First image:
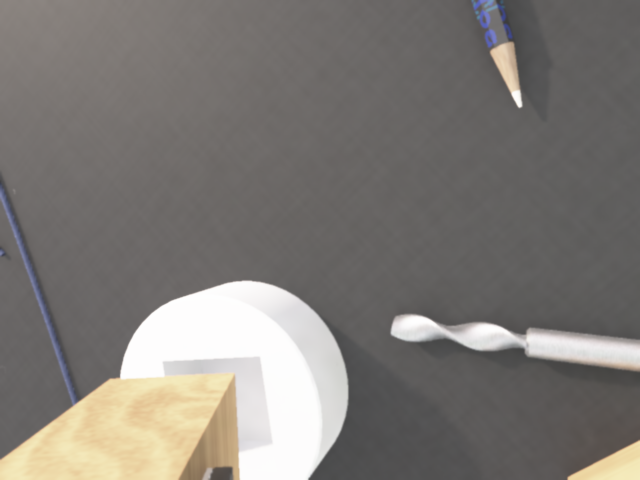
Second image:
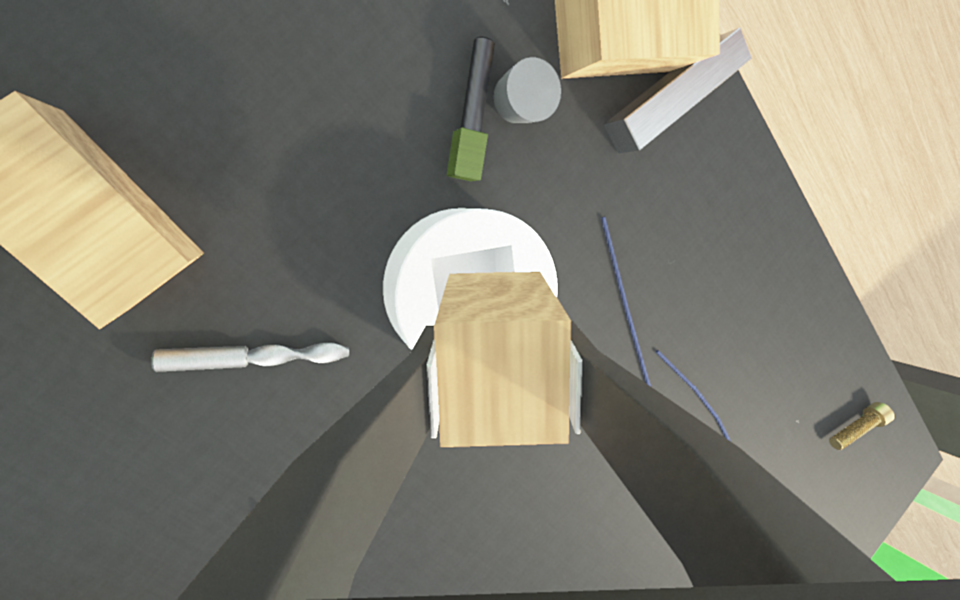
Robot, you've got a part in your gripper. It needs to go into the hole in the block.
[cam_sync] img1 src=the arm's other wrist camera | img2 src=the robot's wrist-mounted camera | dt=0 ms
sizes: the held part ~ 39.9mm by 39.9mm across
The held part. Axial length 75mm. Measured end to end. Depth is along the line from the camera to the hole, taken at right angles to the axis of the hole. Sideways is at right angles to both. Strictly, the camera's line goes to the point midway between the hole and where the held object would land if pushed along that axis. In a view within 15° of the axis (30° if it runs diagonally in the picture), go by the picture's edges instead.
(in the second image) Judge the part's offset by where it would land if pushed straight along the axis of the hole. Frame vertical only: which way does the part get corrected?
Toward the top
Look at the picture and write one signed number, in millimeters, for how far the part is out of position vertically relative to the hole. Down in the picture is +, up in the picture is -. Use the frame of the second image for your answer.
+6 mm
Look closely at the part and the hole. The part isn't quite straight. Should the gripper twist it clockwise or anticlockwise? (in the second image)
anticlockwise
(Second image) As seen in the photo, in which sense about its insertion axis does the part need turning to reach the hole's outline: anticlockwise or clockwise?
anticlockwise
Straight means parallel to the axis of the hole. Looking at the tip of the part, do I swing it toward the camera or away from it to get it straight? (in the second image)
Toward
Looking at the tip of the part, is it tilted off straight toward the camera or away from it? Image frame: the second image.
Away
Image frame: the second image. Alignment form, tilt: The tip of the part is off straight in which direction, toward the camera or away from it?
The tip is off straight by 17° away from the camera.
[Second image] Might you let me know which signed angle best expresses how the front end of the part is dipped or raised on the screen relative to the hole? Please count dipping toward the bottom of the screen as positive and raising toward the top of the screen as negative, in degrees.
-13°
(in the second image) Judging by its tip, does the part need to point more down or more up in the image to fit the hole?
down
